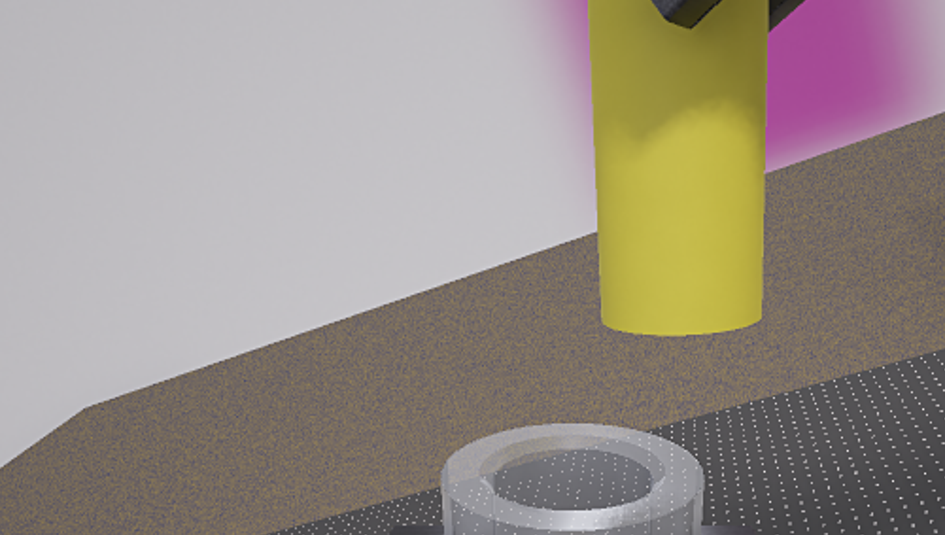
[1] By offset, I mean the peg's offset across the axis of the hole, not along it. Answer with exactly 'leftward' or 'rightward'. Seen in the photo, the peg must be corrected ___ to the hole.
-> leftward
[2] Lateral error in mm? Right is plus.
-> 15.9 mm
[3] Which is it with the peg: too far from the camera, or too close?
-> Too far from the camera, 11.2 mm.
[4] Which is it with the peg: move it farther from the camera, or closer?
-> Move it closer to the camera, 11.2 mm.
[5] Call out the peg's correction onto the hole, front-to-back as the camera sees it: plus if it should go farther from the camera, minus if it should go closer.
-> -11.2 mm
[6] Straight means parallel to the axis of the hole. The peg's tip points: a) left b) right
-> b
